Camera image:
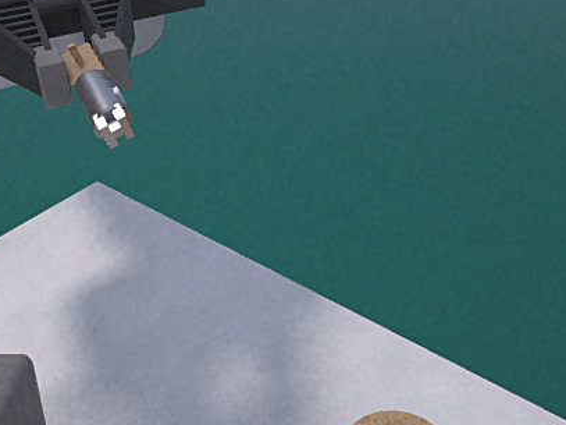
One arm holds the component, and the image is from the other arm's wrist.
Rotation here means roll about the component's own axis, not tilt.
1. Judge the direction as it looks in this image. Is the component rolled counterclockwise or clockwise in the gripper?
counterclockwise
